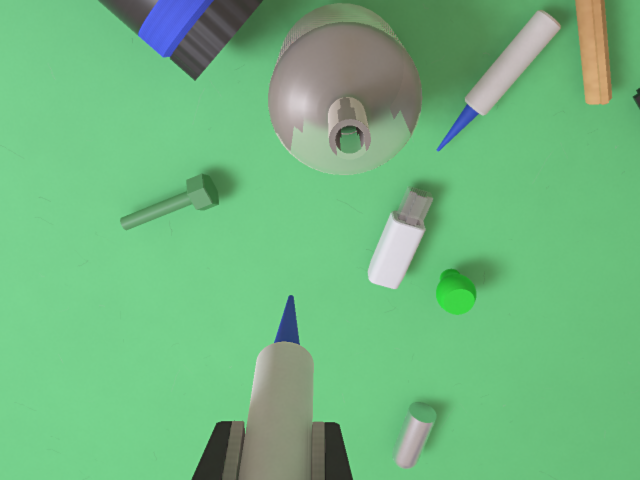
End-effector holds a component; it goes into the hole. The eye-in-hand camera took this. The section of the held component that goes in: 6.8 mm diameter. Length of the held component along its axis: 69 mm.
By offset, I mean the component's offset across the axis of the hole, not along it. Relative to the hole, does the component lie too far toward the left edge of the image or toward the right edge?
It lies too far toward the left edge.

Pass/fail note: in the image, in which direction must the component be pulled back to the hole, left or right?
Right

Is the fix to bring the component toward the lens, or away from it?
Toward the lens, 23.7 mm.

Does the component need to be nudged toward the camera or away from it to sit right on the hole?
Toward it
